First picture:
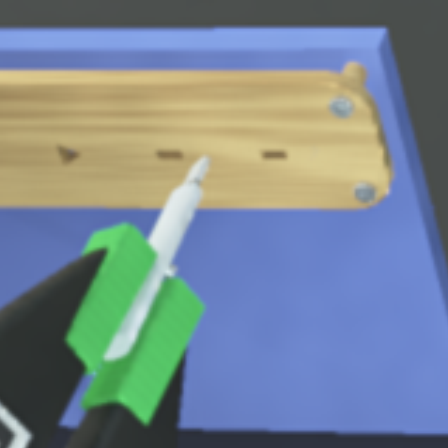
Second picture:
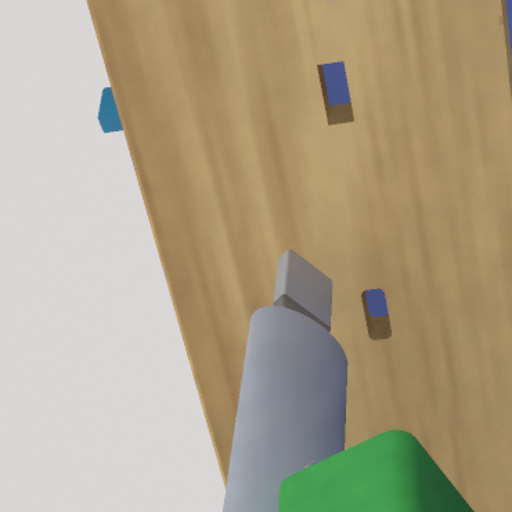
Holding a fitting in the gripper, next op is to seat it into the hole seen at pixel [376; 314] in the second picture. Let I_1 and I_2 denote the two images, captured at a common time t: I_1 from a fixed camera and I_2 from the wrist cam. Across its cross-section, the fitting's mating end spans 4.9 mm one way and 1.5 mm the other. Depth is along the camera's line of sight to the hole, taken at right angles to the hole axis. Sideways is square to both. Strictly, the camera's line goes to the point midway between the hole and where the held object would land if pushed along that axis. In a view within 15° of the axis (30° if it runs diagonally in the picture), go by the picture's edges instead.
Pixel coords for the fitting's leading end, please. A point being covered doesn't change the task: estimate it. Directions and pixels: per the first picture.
x=201, y=163
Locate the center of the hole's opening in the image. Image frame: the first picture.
x=169, y=154
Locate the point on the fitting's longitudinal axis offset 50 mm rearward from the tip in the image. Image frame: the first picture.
x=119, y=335
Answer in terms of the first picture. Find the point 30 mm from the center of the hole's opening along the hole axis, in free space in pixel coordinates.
x=121, y=251
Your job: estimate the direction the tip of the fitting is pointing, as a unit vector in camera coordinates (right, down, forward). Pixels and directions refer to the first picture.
[0.11, -0.69, 0.71]
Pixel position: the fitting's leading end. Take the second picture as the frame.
x=306, y=269
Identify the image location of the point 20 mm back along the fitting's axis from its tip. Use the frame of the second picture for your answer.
x=292, y=421
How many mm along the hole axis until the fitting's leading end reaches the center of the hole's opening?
7.9 mm
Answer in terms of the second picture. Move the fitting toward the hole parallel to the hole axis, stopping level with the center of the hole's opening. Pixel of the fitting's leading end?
x=310, y=221
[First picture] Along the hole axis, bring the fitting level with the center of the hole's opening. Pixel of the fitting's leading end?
x=213, y=138
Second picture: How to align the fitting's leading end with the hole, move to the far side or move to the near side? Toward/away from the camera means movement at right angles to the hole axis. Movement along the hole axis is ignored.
far side
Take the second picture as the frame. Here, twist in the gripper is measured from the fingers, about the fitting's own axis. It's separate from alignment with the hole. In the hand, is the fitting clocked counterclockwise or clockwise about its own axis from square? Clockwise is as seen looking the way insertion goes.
counterclockwise
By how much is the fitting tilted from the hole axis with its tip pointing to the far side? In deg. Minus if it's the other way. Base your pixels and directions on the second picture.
0
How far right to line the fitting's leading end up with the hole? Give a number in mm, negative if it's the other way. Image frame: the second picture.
6.3
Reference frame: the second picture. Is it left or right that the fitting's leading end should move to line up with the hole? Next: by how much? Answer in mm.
right, 6.3 mm
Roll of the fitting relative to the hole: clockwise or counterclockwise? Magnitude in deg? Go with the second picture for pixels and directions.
counterclockwise, 39 deg
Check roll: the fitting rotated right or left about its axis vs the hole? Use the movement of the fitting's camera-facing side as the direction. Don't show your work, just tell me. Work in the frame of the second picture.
left
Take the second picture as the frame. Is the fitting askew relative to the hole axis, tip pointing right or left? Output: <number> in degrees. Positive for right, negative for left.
0
